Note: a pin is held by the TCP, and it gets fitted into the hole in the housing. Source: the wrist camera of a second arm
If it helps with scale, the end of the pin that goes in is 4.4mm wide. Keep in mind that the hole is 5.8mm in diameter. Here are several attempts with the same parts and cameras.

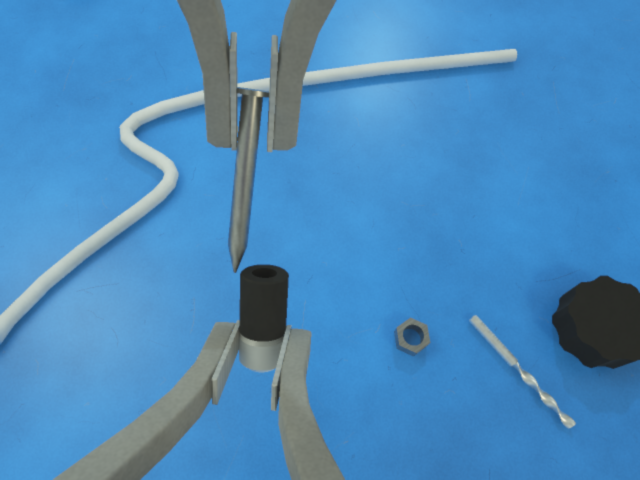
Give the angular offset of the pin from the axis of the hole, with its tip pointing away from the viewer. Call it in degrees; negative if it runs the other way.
-2

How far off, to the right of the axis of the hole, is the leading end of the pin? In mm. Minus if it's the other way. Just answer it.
-6.8

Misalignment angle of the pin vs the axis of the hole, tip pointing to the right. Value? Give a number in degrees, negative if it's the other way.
-5

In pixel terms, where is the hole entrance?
(264, 272)

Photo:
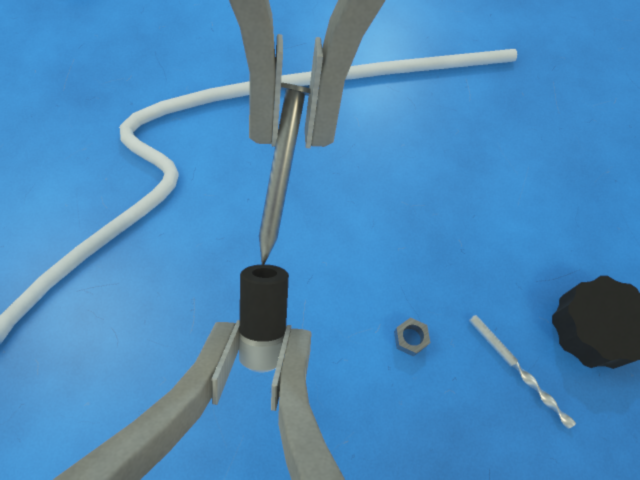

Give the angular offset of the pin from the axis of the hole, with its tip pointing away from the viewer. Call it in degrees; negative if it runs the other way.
-7

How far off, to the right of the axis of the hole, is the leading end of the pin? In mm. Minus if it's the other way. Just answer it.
-0.5

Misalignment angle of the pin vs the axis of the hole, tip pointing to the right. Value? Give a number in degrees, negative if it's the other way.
-9

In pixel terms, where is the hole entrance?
(264, 272)

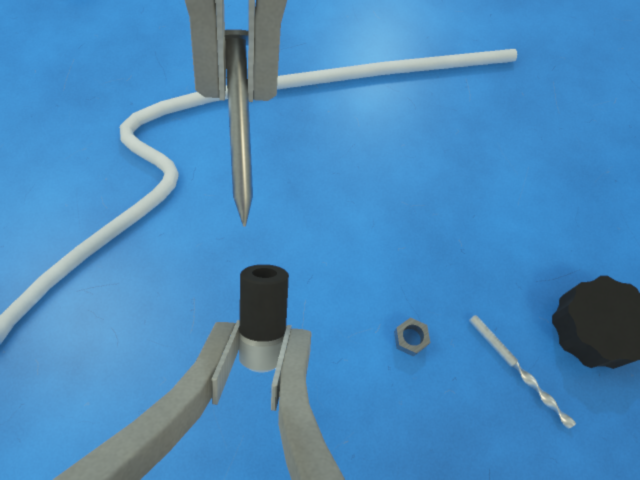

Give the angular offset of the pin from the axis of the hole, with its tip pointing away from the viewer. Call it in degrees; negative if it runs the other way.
-12

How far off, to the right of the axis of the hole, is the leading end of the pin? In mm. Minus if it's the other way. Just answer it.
-4.8

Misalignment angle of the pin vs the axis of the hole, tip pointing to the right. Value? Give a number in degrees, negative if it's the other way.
4

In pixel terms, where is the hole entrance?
(264, 272)

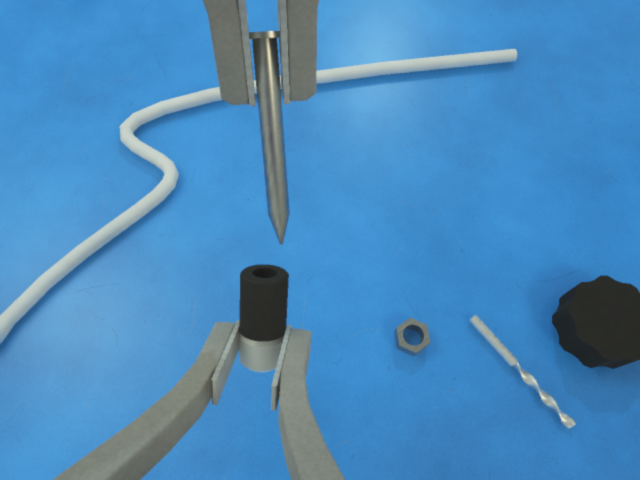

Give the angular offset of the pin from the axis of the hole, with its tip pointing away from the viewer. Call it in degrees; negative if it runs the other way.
1

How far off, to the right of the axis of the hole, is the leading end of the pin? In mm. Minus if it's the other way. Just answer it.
3.4

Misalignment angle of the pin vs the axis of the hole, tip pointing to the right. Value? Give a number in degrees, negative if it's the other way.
7

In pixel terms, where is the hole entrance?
(264, 272)

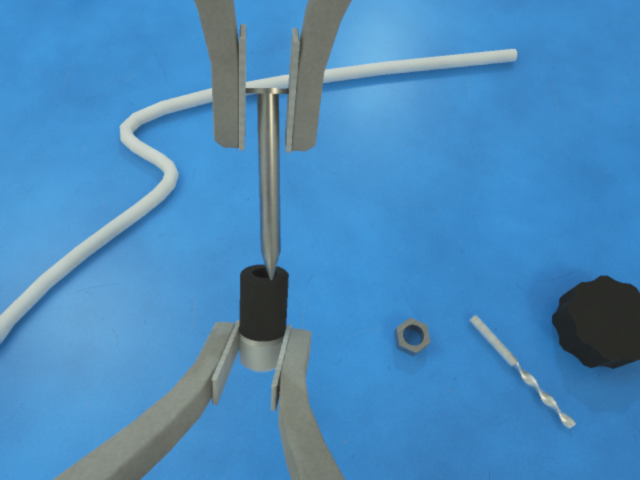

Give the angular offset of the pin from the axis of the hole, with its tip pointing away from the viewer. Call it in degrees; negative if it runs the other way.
-4

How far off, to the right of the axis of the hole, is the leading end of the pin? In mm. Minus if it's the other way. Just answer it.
1.5

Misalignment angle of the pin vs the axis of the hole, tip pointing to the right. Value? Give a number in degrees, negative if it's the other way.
3

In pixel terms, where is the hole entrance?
(264, 272)

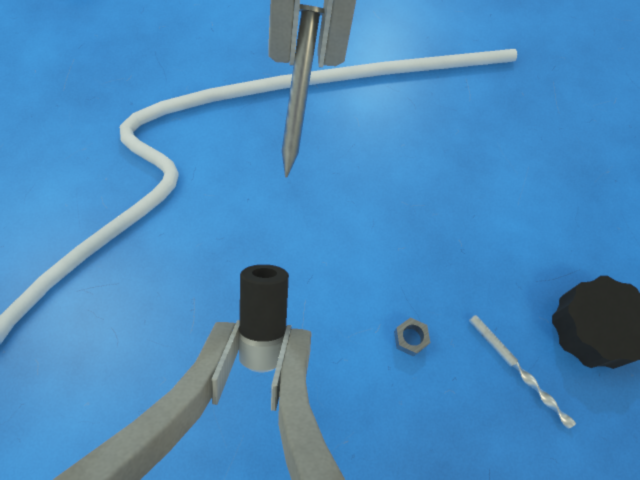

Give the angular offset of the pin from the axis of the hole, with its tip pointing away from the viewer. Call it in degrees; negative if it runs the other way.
1

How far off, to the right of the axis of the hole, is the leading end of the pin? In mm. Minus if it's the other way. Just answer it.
4.3

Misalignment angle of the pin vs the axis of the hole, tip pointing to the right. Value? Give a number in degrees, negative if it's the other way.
-6

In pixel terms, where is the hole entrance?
(264, 272)

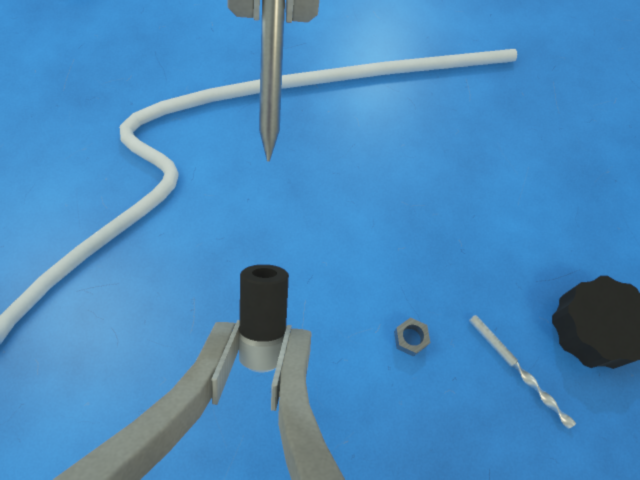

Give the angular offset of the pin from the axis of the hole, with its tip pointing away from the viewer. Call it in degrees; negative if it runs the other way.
0

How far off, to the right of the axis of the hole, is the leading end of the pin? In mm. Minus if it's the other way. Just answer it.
0.0

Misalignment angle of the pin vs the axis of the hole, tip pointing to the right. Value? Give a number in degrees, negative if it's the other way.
0

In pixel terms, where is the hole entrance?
(264, 272)

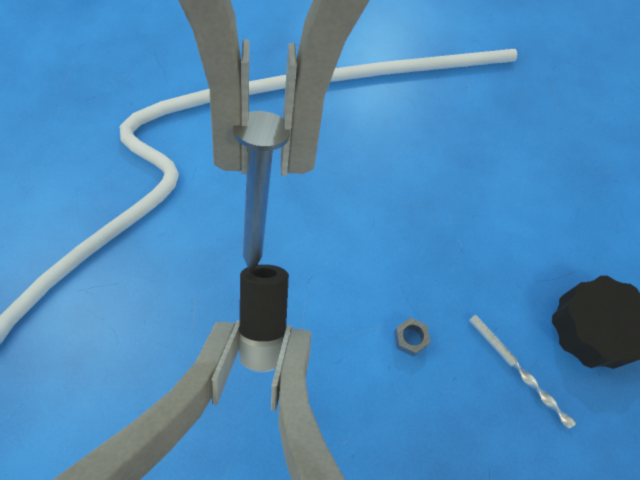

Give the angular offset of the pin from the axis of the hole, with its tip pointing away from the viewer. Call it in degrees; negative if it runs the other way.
29

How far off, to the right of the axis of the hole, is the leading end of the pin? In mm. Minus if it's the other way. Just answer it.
-3.1

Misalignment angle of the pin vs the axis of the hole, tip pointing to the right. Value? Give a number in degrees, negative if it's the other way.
-2

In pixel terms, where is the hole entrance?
(264, 272)
